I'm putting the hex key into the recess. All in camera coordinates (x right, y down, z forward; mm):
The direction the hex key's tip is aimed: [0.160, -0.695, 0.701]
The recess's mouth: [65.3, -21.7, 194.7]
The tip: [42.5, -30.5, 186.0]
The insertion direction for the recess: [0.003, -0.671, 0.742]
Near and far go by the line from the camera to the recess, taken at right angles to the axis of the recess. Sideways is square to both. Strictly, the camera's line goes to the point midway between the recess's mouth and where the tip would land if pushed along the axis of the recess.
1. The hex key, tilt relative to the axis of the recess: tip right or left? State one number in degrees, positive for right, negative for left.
9.3
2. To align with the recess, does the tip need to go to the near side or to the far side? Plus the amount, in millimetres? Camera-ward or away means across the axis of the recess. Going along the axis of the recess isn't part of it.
Far side, 21 mm
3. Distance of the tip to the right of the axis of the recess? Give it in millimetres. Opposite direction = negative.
-15
